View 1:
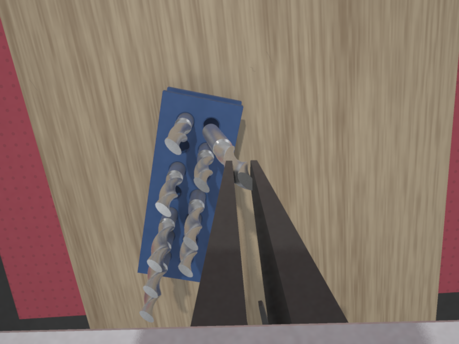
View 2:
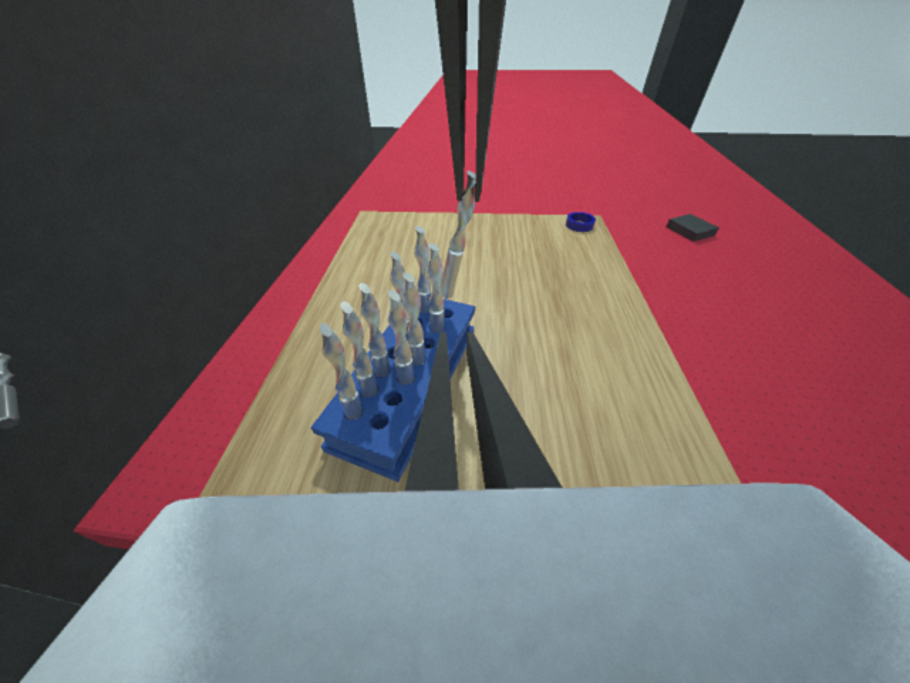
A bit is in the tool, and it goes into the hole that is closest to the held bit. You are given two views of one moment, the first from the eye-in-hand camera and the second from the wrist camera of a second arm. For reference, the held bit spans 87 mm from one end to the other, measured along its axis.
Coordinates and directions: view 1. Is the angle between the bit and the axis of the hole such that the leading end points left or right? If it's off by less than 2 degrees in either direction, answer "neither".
left
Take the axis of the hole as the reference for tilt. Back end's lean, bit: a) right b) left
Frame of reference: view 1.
a
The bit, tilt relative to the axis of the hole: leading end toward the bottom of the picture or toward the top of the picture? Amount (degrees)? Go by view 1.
1 degree up
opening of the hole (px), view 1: [211, 126]
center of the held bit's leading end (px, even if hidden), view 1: [210, 131]
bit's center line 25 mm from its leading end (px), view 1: [218, 142]
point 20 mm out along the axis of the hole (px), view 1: [210, 132]
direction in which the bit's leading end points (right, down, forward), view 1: [-0.22, -0.33, 0.92]
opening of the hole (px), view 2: [445, 313]
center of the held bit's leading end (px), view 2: [445, 294]
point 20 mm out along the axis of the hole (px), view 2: [445, 291]
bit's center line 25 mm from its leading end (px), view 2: [452, 266]
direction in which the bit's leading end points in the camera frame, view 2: [-0.17, 0.66, 0.73]
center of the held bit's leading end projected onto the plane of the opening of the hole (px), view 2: [445, 313]
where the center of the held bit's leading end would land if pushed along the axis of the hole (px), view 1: [211, 126]
